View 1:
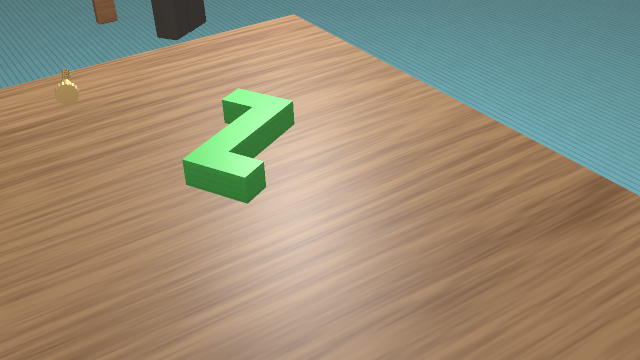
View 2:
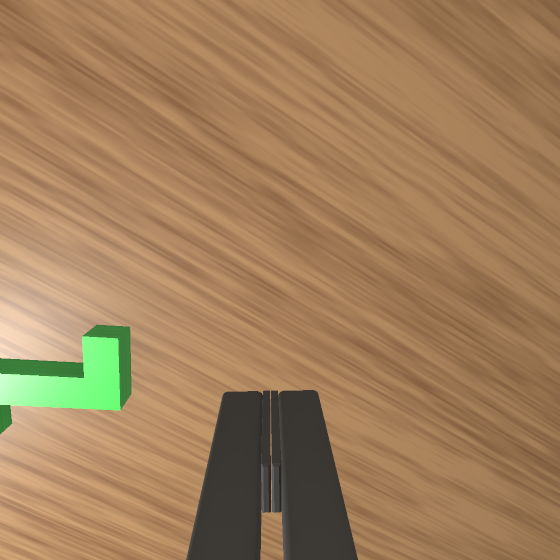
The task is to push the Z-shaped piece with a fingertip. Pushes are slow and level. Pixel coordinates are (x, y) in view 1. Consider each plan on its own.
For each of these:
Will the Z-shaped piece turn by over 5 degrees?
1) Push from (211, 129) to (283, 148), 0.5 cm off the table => Yes.
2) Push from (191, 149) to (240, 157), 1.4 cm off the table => Yes.
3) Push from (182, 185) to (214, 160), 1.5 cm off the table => No.
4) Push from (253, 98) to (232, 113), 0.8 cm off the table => Yes.
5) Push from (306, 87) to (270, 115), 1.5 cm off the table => No.
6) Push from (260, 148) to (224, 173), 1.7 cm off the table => Yes.
